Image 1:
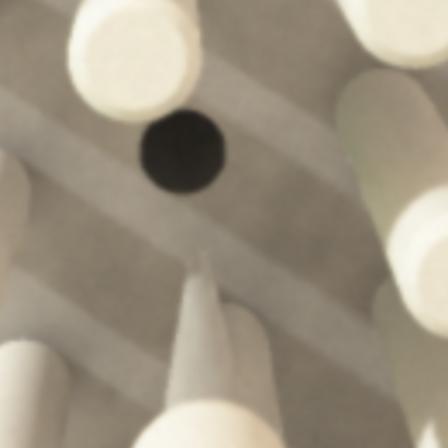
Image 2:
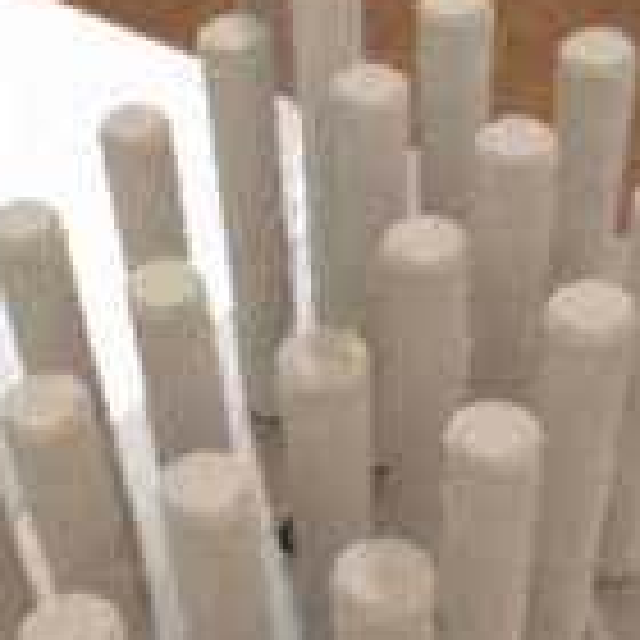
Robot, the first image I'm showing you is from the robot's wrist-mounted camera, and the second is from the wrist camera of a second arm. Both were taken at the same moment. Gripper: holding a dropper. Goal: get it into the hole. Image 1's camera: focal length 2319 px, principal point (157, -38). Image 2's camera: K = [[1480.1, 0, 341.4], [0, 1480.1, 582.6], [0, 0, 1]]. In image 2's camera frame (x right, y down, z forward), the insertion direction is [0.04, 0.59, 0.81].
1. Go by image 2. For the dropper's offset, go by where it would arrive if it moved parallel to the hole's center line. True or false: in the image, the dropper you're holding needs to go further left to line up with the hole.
True

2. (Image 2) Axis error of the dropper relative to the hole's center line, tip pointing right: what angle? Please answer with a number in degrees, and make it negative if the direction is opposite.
0

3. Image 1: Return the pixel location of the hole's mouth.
(182, 151)

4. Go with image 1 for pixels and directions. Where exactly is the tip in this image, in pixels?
(198, 252)

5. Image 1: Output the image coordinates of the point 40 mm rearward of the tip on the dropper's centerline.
(205, 417)

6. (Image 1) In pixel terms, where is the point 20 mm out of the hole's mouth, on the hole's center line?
(184, 198)

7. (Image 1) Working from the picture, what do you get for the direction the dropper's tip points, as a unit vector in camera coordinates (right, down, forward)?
[0.01, -0.11, 0.99]

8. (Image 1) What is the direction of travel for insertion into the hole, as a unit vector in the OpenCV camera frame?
[0.00, -0.11, 0.99]

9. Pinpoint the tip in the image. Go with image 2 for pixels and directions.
(293, 323)

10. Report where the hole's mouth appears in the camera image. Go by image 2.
(305, 535)

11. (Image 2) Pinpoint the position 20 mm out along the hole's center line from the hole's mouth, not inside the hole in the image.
(296, 439)

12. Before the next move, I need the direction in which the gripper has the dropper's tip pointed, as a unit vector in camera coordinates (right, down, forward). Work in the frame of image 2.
[0.04, 0.59, 0.81]

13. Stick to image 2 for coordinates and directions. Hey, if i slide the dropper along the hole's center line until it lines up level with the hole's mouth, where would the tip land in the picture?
(311, 537)

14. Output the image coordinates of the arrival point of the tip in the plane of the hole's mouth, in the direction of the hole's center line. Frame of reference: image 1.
(191, 148)

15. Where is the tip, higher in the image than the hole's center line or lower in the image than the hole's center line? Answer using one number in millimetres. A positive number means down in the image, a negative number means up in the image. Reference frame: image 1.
-0.4
